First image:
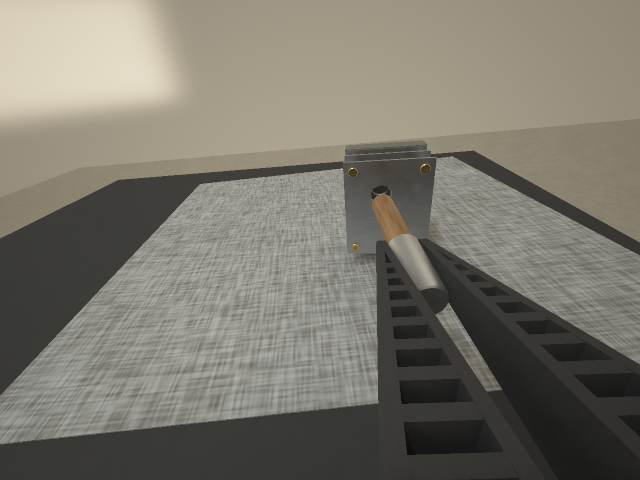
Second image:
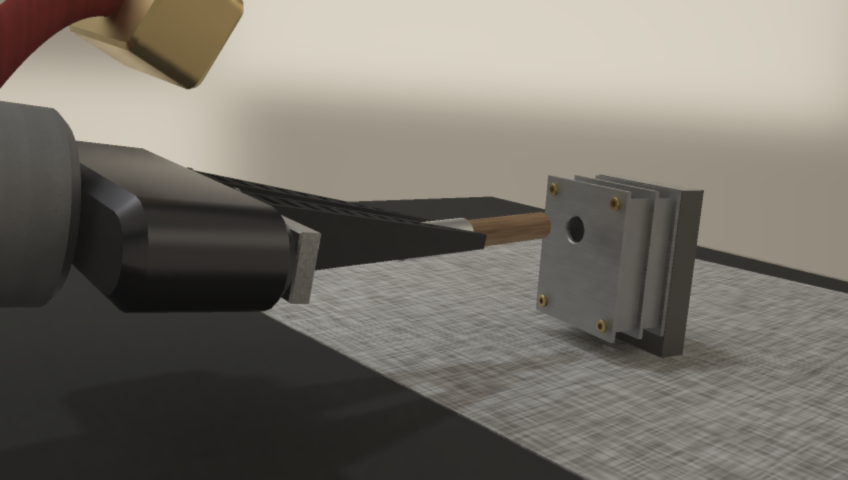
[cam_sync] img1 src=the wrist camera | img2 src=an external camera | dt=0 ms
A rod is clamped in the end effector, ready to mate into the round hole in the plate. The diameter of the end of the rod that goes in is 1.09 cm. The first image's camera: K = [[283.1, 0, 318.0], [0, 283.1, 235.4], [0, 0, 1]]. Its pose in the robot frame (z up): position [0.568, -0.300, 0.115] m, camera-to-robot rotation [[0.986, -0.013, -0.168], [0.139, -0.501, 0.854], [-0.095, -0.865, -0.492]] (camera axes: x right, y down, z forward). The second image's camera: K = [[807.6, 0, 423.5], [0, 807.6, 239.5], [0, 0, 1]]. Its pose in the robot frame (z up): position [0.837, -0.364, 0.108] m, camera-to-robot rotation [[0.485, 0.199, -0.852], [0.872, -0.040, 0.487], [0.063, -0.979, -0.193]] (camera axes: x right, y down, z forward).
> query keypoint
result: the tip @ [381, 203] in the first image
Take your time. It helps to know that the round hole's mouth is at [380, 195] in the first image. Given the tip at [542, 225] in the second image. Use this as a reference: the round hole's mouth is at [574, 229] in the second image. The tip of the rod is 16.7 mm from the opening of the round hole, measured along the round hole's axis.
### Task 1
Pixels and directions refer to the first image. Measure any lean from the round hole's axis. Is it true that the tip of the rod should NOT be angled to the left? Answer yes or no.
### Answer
yes

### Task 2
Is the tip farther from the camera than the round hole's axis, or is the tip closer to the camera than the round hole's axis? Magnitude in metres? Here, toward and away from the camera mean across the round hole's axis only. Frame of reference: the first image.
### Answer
closer, 0.0024 m

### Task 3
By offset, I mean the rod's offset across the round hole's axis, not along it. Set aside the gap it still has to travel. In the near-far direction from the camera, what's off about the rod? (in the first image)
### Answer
It's too near the camera.

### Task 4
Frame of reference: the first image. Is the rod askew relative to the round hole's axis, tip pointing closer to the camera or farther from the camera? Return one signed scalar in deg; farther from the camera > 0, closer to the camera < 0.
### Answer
-2.9

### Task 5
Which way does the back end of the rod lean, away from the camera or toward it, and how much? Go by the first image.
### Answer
Away from the camera, 2.9 degrees.
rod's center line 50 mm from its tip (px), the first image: [407, 258]
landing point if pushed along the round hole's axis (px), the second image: [574, 223]
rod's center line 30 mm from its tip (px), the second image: [488, 231]
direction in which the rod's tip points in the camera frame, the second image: [0.80, -0.10, 0.60]
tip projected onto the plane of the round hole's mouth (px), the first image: [380, 191]
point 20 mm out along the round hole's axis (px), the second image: [536, 231]
